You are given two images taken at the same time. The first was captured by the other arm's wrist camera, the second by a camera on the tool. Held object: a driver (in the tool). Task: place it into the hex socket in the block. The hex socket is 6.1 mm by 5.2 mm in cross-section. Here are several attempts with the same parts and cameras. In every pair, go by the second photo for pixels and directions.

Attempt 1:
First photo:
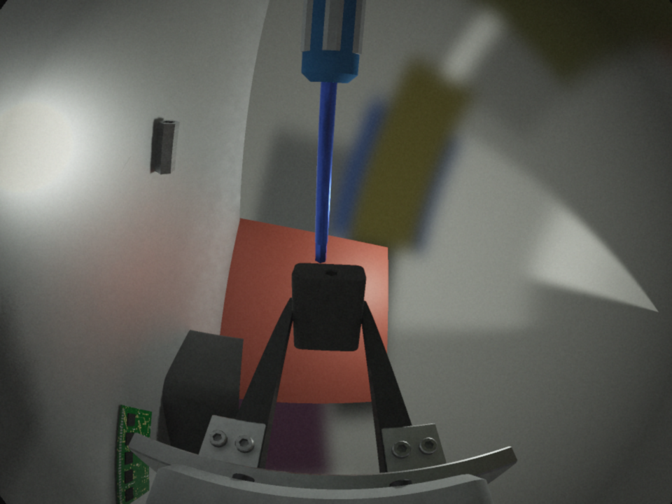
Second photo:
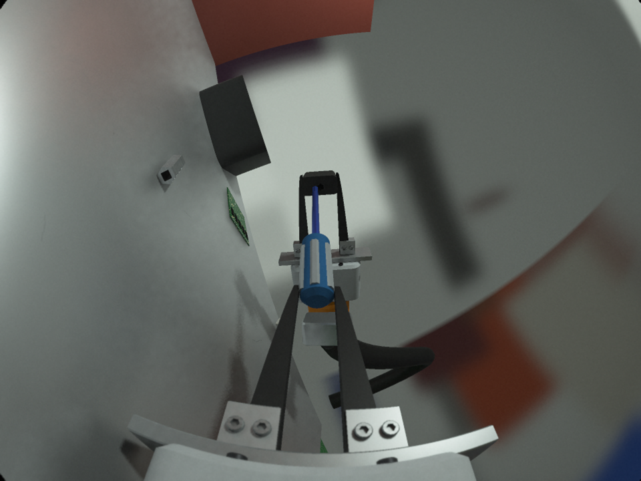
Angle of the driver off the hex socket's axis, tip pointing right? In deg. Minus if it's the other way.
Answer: -2
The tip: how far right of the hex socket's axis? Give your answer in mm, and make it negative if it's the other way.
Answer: -5
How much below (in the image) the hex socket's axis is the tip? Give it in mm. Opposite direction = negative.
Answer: 0
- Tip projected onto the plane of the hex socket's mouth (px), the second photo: (315, 187)
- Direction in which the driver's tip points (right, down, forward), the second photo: [-0.03, -0.65, 0.76]
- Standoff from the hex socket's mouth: 6 mm

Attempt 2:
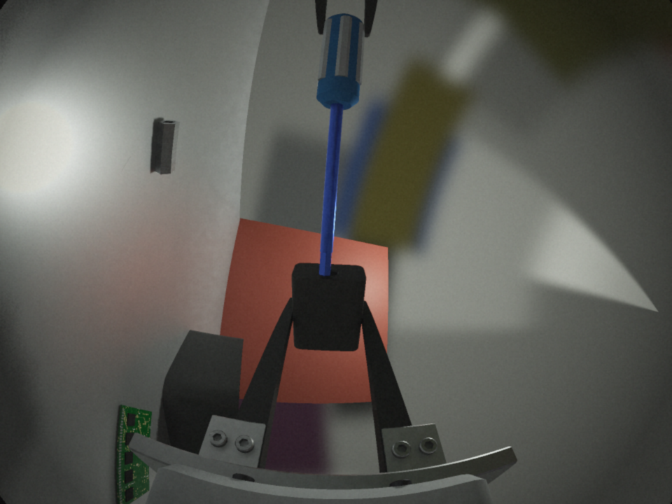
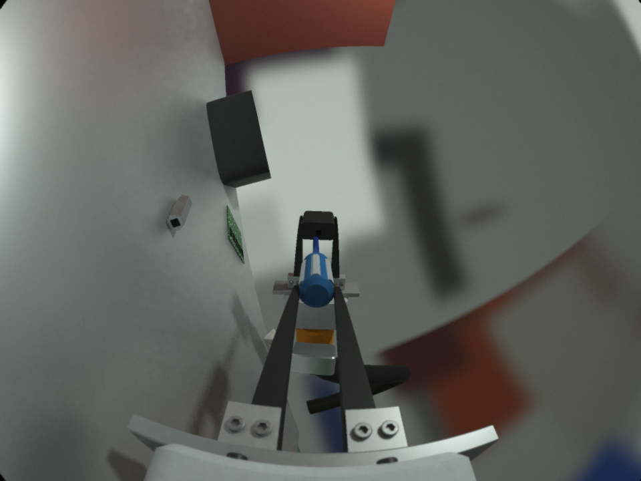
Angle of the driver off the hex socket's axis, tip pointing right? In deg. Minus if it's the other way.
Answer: -1
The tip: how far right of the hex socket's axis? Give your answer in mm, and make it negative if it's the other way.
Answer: -3
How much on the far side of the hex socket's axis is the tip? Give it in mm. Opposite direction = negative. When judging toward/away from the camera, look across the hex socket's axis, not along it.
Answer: 6
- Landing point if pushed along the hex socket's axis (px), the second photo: (315, 238)
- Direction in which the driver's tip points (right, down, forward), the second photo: [-0.03, -0.25, 0.97]
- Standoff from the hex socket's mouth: 1 mm

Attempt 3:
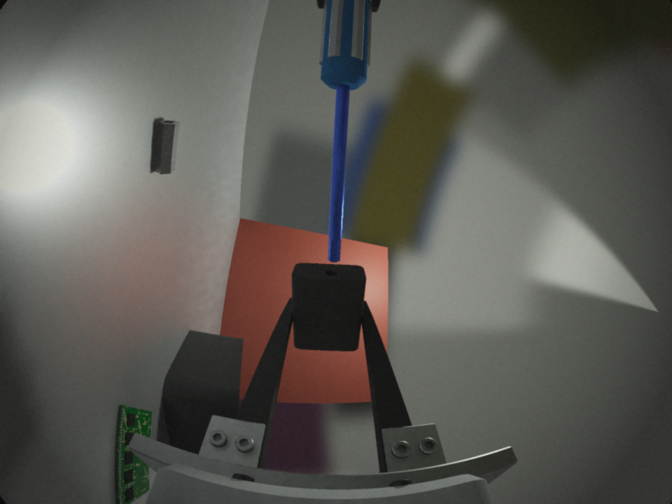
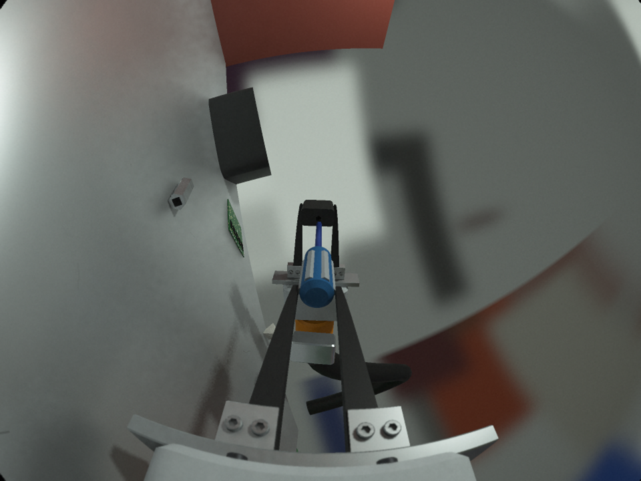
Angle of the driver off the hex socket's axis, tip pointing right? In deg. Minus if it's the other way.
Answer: 0
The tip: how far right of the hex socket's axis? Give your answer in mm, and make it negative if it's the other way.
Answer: 1
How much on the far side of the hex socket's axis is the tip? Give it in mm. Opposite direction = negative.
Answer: 3
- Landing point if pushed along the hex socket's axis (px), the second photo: (319, 221)
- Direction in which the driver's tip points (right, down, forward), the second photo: [0.00, -0.37, 0.93]
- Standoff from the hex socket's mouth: 7 mm

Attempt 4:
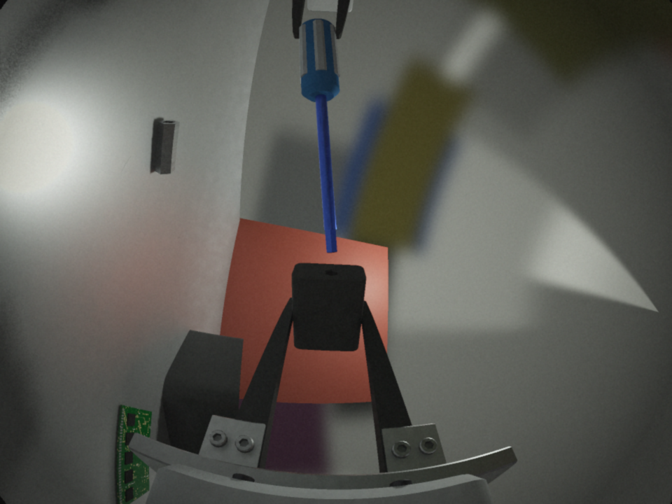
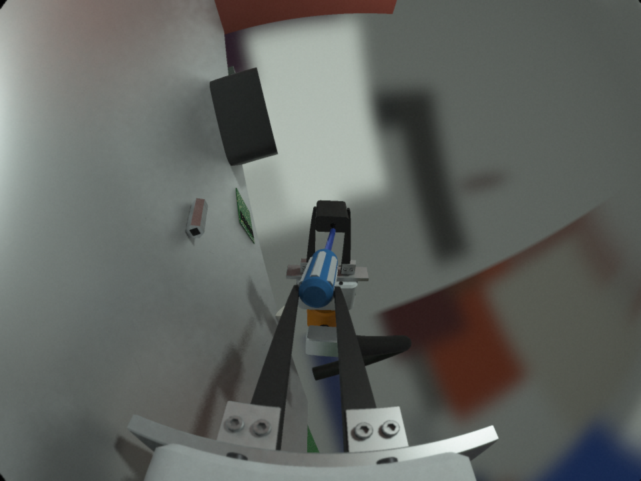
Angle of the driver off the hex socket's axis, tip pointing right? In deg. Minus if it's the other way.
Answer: 5
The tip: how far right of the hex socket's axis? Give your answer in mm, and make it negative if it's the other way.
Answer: 0
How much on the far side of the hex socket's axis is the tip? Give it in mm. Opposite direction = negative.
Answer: 0
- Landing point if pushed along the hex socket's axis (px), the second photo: (332, 225)
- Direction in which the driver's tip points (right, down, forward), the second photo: [0.12, -0.32, 0.94]
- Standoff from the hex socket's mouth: 10 mm
